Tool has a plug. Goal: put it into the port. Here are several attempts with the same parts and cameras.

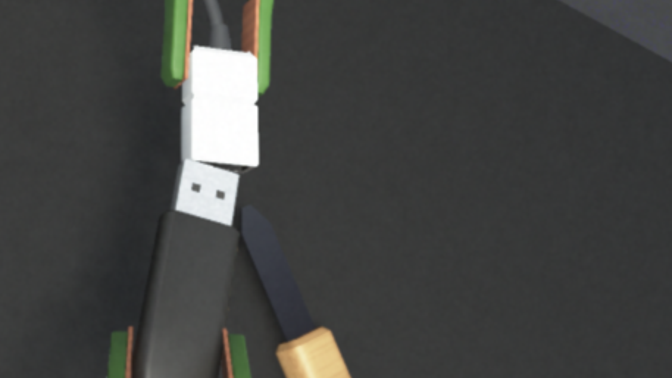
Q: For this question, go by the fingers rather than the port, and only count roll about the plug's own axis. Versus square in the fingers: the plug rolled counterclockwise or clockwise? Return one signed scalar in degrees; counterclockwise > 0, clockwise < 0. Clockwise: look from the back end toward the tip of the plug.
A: -17

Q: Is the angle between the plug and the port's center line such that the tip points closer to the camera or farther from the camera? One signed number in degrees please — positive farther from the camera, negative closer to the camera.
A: 11

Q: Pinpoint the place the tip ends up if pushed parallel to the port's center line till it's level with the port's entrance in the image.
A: [208, 162]

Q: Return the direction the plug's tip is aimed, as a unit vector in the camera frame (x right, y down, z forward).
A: [0.19, -0.88, 0.43]

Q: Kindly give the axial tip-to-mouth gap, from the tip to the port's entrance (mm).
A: 1.6 mm

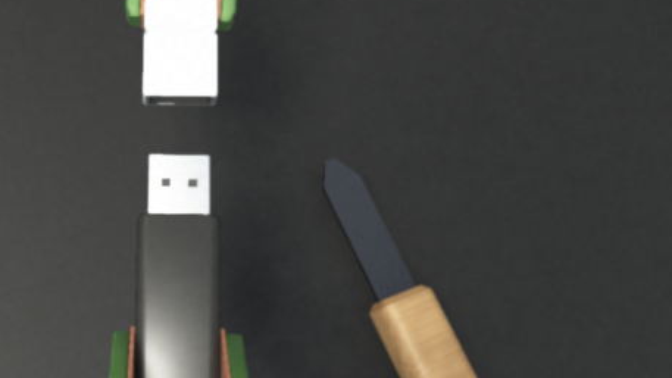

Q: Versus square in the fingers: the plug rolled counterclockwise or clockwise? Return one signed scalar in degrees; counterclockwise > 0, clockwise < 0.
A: 0

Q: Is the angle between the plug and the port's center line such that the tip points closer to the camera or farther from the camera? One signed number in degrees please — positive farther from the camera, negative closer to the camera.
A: 0

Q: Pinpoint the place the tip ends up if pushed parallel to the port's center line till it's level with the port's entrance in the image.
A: [179, 100]

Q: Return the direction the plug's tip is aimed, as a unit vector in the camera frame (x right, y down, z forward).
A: [0.03, -0.96, 0.26]

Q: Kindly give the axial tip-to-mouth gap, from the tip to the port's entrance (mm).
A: 12.0 mm

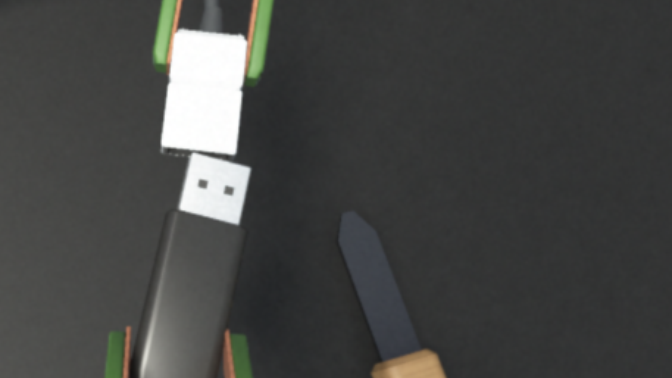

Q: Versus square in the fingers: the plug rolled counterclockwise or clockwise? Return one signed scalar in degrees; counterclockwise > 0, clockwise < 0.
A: -7

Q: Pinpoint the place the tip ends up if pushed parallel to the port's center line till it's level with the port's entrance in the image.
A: [220, 155]

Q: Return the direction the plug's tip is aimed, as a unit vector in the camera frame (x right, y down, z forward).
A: [0.24, -0.94, 0.25]

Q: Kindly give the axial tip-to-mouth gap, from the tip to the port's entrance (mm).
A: 1.4 mm

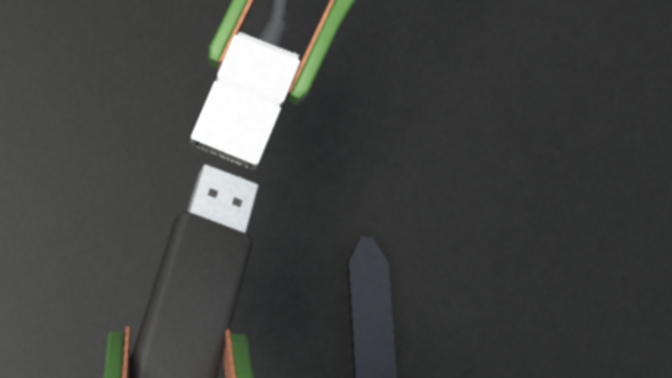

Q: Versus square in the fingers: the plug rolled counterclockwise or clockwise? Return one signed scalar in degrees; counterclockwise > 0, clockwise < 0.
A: -13

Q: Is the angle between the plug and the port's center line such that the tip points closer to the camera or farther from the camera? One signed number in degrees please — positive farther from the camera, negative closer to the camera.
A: 17

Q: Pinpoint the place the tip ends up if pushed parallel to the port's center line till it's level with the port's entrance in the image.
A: [236, 160]

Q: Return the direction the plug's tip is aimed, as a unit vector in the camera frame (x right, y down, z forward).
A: [0.30, -0.83, 0.46]

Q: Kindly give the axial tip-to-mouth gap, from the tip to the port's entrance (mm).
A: 4.2 mm

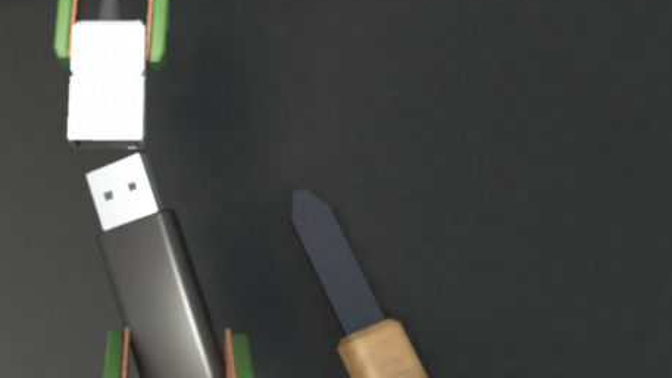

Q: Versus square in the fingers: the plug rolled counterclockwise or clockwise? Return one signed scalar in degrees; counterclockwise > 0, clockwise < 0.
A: 22

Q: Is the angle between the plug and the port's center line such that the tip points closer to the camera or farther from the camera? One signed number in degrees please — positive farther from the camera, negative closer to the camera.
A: -3

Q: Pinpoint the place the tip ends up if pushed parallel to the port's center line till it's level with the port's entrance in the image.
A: [116, 143]

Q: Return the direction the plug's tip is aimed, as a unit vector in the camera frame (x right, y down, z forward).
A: [-0.30, -0.93, 0.20]

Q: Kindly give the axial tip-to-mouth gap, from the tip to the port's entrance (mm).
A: 4.3 mm

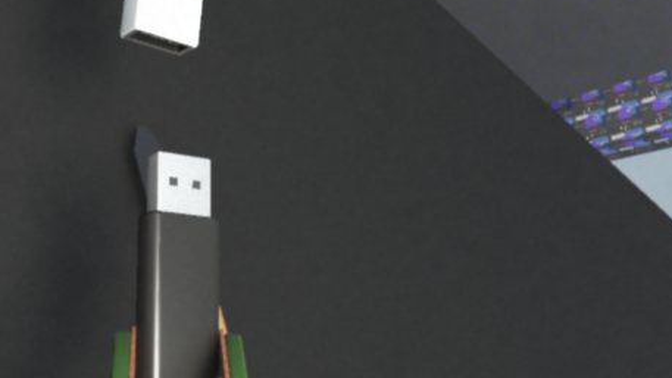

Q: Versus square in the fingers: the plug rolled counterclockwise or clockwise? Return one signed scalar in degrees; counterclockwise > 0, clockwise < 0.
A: -29

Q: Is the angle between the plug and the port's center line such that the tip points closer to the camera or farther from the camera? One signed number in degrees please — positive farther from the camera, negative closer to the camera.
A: 0

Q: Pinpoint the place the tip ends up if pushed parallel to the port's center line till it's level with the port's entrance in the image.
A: [190, 46]

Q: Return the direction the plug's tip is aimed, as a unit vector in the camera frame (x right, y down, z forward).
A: [0.03, -0.96, 0.26]

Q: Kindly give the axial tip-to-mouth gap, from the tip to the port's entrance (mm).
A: 23.9 mm

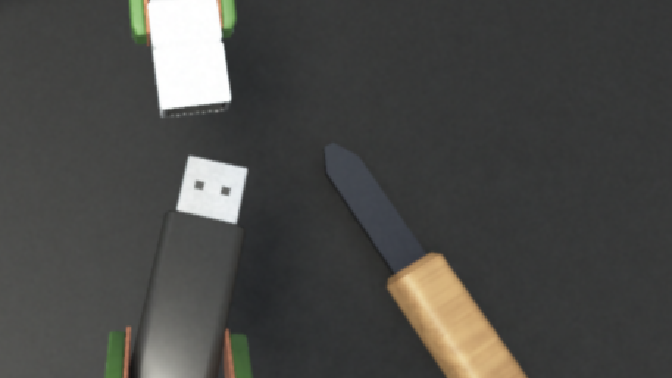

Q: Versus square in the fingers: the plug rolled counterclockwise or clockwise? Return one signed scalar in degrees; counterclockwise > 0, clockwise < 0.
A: 0

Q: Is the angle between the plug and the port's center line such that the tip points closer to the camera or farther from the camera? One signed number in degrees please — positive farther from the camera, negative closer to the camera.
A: 7

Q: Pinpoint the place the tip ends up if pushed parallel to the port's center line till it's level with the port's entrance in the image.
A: [208, 100]

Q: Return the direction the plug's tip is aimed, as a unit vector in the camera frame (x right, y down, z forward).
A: [0.23, -0.92, 0.32]

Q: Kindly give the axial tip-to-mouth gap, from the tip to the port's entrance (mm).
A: 14.0 mm
